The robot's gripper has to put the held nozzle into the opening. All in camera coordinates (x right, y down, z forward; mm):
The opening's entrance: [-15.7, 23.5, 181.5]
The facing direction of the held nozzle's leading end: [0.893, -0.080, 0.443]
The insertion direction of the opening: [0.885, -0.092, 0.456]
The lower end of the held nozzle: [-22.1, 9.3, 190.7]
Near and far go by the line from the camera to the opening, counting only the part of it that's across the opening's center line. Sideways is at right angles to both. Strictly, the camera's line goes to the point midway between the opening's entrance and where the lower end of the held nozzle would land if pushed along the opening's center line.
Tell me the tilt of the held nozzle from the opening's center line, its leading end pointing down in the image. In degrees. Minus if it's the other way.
1

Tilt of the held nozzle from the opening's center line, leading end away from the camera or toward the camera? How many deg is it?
toward, 1°

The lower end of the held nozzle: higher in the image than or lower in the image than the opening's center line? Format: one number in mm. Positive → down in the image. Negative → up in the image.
-16

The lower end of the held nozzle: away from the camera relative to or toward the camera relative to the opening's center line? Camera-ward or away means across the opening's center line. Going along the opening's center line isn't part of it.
away
